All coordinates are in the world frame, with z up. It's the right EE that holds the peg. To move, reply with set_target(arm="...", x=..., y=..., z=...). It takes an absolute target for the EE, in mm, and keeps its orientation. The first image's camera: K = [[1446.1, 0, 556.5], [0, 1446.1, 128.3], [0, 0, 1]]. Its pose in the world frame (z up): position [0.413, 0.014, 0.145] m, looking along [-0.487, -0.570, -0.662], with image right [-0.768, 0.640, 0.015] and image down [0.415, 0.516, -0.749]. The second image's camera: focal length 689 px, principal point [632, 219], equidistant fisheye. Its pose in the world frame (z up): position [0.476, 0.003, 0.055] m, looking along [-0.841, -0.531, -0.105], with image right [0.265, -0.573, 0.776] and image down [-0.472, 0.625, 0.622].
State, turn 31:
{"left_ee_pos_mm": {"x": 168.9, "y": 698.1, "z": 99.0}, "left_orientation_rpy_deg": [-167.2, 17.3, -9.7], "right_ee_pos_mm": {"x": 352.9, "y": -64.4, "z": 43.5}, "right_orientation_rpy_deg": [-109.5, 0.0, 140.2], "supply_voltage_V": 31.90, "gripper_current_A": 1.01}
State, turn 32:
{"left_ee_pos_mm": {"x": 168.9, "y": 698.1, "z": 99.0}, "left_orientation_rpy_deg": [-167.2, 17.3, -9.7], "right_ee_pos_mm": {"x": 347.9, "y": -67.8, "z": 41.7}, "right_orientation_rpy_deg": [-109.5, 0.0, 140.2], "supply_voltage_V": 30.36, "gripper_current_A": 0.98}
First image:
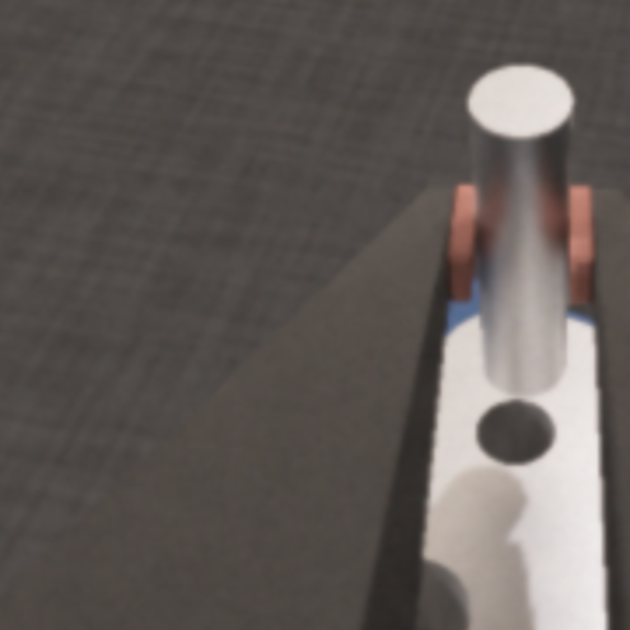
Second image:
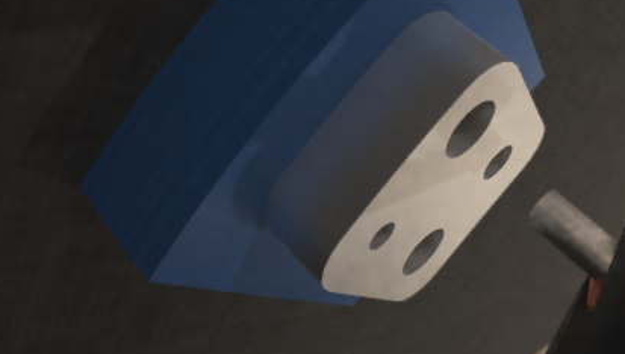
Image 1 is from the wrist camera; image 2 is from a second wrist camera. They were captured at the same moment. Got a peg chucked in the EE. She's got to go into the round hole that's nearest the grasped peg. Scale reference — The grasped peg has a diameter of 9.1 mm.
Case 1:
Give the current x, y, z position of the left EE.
{"x": 168.9, "y": 698.1, "z": 99.0}
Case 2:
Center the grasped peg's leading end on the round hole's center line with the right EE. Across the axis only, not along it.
set_target(arm="right", x=347.9, y=-69.4, z=41.7)
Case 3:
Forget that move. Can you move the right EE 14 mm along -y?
set_target(arm="right", x=347.9, y=-81.8, z=41.7)
